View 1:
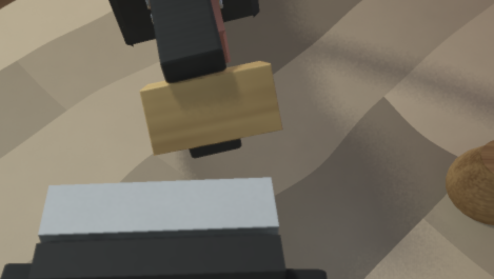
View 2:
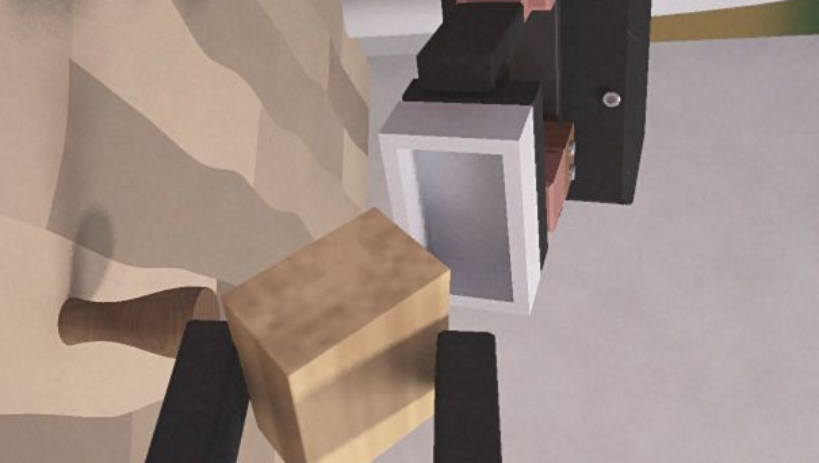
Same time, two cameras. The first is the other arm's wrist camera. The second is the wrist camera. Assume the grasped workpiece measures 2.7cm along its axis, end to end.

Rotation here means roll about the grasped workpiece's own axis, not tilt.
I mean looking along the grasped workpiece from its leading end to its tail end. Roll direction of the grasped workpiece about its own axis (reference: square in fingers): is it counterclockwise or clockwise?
Clockwise
